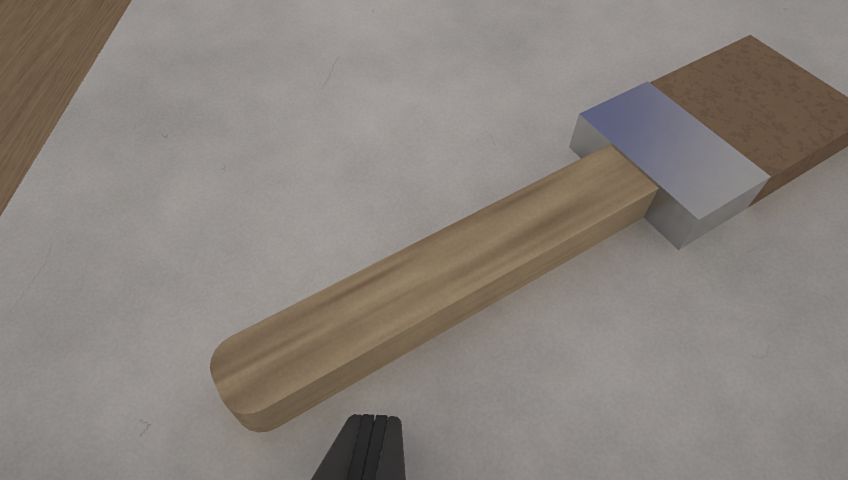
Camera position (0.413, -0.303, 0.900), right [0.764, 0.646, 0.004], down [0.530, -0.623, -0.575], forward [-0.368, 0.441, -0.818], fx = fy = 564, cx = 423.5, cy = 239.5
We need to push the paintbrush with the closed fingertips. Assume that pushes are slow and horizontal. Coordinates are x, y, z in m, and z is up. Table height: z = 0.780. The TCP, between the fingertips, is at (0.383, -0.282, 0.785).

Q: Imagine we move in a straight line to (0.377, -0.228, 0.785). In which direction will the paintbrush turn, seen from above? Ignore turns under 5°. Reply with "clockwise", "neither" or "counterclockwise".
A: clockwise

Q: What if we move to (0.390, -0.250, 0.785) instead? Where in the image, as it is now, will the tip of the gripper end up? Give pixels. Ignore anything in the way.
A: (496, 331)

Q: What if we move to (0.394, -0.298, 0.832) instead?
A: (316, 461)

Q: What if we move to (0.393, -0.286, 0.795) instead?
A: (397, 454)
